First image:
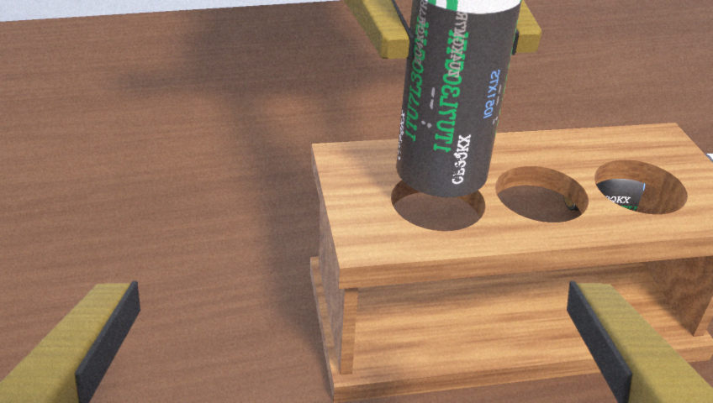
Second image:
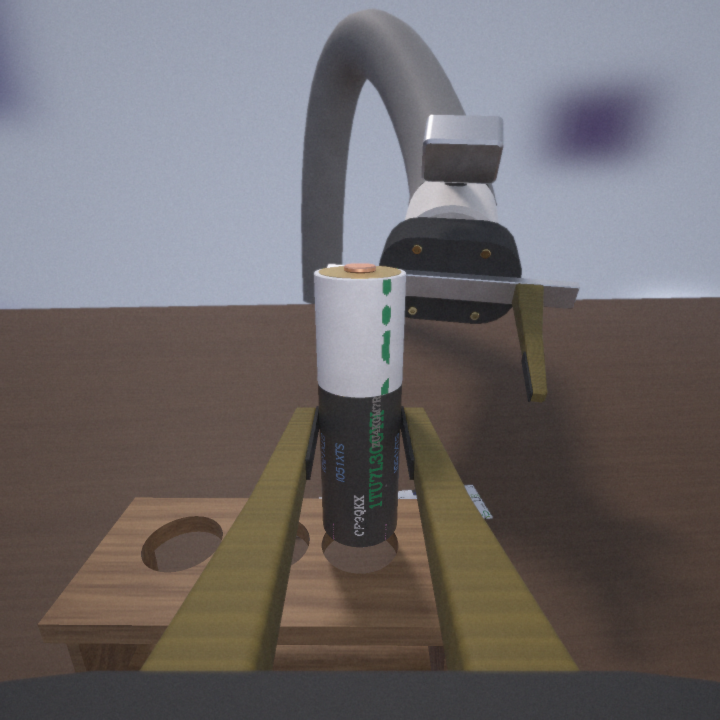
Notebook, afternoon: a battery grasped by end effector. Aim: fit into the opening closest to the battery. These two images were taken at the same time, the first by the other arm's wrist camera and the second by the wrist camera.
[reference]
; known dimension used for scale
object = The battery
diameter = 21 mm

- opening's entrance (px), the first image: x=438, y=200
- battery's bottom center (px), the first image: x=441, y=170
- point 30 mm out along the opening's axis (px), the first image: x=454, y=88
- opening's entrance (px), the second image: x=360, y=542
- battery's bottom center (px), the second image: x=360, y=520
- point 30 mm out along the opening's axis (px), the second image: x=359, y=453
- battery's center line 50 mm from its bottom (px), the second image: x=360, y=353
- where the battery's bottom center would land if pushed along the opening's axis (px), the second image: x=360, y=544
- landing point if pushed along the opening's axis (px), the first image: x=437, y=199

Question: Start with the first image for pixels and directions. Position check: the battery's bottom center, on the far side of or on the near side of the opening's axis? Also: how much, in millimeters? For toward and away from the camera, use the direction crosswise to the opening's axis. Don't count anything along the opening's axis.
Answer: far side, 0.5 mm

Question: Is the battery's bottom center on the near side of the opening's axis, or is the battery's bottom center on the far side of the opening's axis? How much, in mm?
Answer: far side, 0.5 mm

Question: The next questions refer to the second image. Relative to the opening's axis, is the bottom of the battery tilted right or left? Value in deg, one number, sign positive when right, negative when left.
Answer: 0
